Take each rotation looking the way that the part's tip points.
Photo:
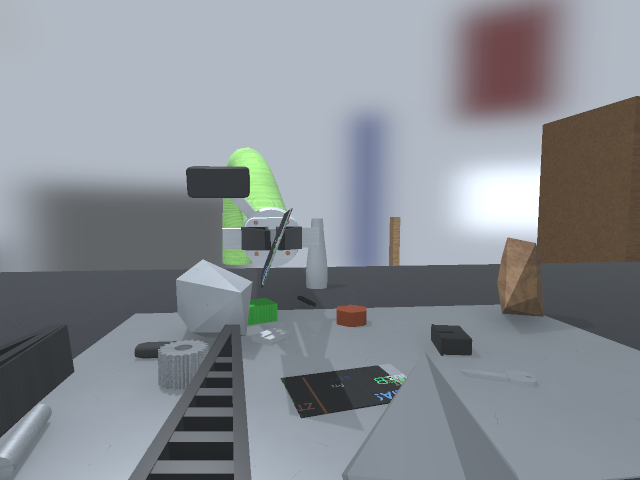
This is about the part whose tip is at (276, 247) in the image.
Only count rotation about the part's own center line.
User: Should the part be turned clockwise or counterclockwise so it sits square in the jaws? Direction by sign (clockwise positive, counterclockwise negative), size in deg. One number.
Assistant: +22.1
